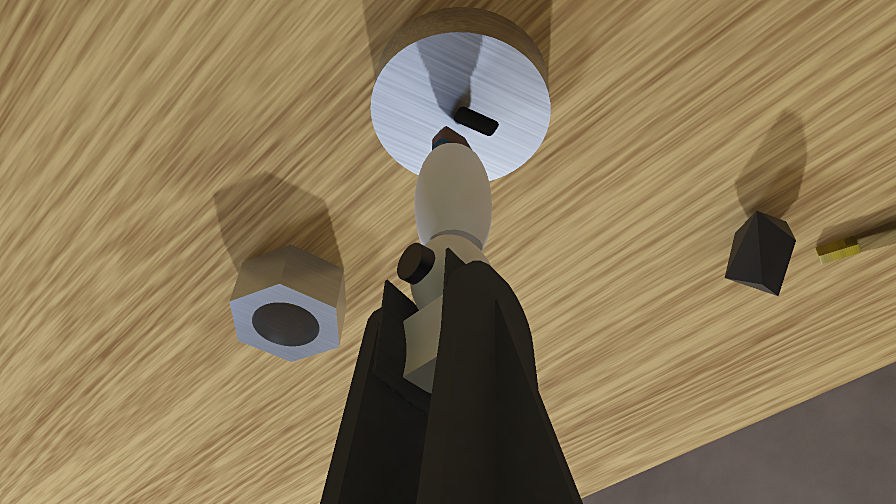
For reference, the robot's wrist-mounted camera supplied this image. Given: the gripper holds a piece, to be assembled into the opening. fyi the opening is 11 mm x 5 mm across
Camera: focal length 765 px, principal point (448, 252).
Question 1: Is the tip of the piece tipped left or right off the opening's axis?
left

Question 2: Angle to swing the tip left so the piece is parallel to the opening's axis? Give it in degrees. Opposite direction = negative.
-3

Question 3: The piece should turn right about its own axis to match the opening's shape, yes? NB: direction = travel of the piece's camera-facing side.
no

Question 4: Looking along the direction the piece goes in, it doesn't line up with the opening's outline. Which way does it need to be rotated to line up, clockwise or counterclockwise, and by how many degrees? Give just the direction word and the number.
counterclockwise 15

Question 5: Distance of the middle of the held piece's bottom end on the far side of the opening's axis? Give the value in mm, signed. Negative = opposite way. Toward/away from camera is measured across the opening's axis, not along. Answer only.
2.3

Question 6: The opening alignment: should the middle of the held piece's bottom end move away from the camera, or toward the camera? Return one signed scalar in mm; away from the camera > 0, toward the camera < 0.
-2.3

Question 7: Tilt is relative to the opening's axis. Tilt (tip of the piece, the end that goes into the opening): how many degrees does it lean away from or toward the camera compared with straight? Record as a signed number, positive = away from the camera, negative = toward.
-7°

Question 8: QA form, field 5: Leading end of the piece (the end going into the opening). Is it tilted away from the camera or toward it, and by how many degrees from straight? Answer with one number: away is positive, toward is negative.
-7°

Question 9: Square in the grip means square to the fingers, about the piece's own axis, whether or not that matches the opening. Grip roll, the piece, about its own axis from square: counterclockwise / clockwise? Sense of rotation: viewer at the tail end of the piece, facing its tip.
counterclockwise

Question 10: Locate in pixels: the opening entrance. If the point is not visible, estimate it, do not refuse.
(476, 121)

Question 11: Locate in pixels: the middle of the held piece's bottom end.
(452, 135)

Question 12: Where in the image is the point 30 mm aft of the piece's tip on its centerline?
(453, 229)

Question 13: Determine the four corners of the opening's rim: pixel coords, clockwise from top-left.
(460, 104), (500, 122), (491, 137), (451, 120)

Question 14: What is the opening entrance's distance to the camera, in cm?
19.0 cm

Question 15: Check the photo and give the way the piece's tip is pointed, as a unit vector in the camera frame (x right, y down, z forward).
[0.00, -0.78, 0.62]

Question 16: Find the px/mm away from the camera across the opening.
3.4

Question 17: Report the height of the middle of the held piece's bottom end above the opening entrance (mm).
2.9 mm

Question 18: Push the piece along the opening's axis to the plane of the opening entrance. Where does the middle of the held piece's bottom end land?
(452, 128)

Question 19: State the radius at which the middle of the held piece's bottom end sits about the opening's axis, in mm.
6.1 mm

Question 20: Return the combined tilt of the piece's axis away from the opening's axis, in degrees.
8°
